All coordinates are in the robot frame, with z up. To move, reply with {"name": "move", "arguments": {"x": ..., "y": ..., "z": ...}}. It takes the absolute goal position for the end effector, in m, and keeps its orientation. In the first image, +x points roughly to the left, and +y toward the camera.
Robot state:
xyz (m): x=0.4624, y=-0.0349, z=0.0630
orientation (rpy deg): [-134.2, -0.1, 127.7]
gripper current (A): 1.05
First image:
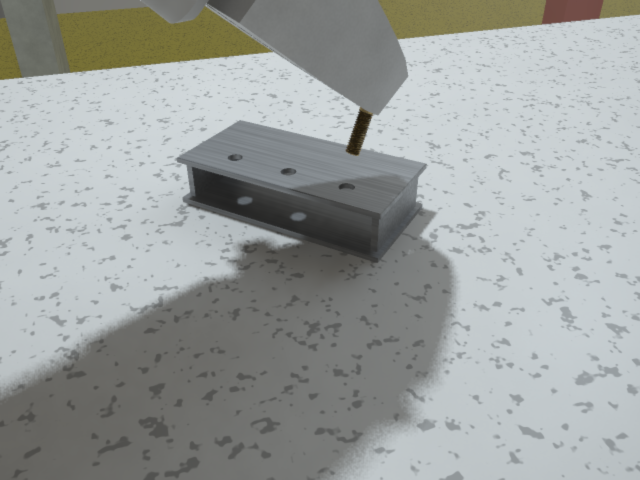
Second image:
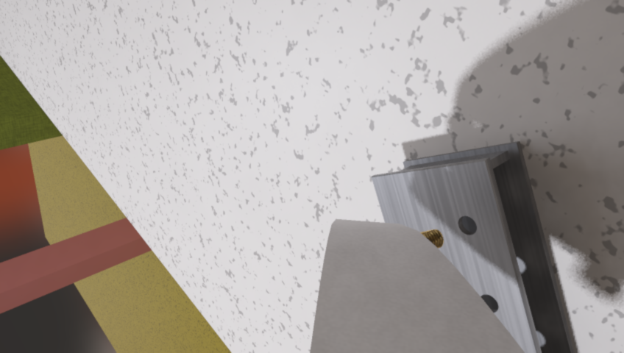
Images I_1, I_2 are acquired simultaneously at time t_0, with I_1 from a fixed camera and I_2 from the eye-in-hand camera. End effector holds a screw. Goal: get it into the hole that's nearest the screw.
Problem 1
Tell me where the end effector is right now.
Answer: x=0.4624, y=-0.0349, z=0.0630
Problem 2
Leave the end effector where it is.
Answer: {"name": "move", "arguments": {"x": 0.4624, "y": -0.0349, "z": 0.0630}}
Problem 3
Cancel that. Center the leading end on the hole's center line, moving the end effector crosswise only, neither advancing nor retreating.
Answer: {"name": "move", "arguments": {"x": 0.4642, "y": -0.0346, "z": 0.0630}}
